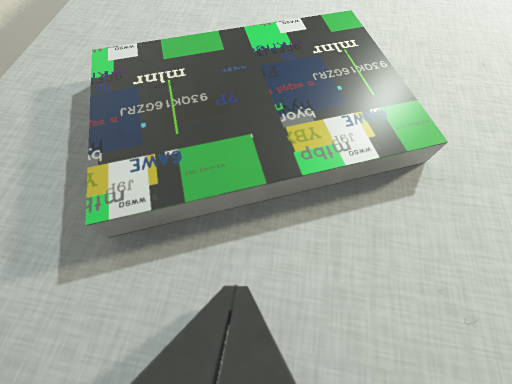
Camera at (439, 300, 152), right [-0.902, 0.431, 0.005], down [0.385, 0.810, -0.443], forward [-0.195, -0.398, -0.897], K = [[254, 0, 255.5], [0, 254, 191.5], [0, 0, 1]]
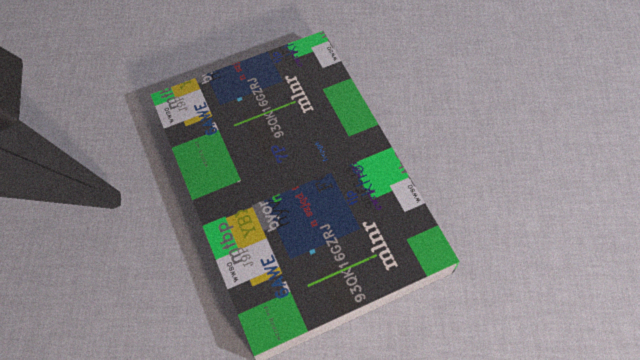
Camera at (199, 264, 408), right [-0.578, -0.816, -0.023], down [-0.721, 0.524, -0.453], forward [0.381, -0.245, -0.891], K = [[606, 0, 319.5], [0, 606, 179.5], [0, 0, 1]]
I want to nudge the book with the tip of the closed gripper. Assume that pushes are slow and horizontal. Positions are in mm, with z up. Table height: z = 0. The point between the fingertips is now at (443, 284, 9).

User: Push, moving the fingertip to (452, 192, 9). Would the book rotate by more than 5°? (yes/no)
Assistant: yes

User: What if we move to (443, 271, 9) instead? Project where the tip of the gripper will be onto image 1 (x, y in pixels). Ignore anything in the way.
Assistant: (226, 267)
